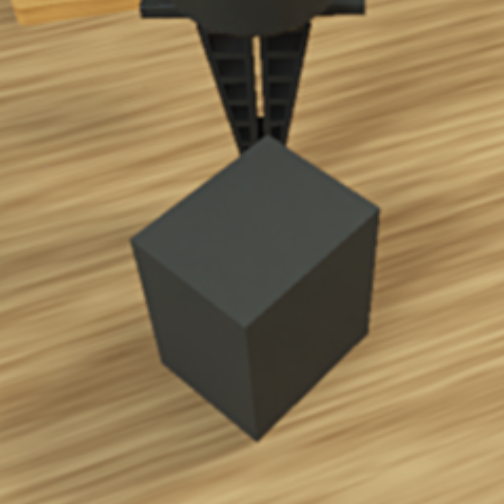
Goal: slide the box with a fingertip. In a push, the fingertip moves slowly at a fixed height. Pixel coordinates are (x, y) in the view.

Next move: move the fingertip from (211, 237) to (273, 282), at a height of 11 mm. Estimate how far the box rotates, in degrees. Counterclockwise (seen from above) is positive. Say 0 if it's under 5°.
-31
